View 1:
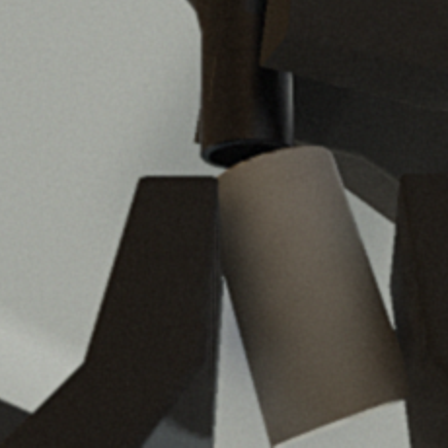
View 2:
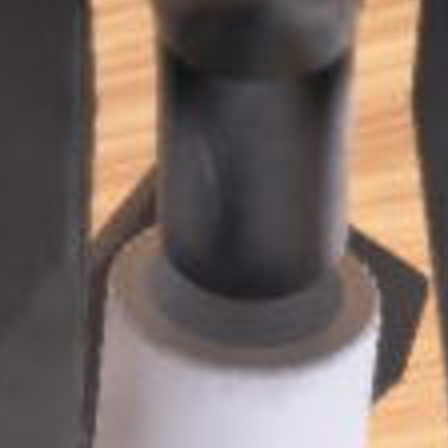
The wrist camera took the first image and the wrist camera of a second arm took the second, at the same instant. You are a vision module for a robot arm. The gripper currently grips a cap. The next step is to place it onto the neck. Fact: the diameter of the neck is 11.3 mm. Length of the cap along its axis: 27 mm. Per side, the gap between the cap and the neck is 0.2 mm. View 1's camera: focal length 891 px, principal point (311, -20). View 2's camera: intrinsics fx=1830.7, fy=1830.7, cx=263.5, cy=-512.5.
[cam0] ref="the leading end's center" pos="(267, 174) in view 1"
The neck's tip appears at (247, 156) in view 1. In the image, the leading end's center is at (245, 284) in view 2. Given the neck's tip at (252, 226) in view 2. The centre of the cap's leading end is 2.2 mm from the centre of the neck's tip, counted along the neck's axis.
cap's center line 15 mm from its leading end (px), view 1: (307, 301)
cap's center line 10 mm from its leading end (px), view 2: (229, 436)
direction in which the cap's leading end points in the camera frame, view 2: [0.09, -0.98, -0.17]
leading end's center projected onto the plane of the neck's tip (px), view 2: (245, 257)
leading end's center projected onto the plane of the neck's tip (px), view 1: (266, 156)
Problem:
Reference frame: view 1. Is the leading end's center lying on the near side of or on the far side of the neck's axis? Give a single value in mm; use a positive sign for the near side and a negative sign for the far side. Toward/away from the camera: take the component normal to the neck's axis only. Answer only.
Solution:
0
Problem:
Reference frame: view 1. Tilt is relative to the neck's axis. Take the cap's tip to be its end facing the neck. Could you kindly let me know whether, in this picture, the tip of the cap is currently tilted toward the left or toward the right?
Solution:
The tip is tilted toward the left.
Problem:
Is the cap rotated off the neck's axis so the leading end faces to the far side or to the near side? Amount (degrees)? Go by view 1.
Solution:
0°
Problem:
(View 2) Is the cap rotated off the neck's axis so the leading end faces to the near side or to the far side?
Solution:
far side
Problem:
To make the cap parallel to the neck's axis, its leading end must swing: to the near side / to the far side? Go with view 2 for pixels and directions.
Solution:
near side
